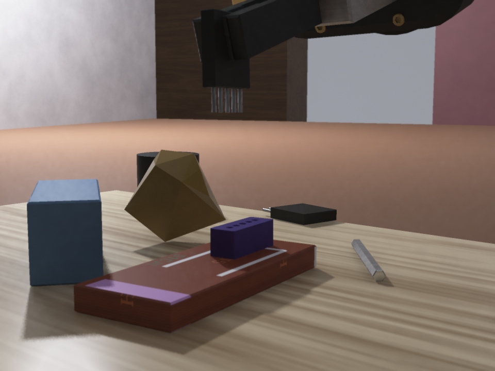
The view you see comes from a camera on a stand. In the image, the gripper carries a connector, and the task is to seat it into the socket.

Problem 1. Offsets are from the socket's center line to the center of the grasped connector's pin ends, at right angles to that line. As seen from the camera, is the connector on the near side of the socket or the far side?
far
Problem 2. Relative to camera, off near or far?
Far
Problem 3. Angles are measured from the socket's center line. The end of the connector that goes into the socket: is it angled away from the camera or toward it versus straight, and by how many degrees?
Toward the camera, 3°
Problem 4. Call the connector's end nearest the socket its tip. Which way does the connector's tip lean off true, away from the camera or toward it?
Toward
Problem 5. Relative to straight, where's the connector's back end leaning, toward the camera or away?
It's leaning away from the camera.
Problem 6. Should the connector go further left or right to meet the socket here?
right
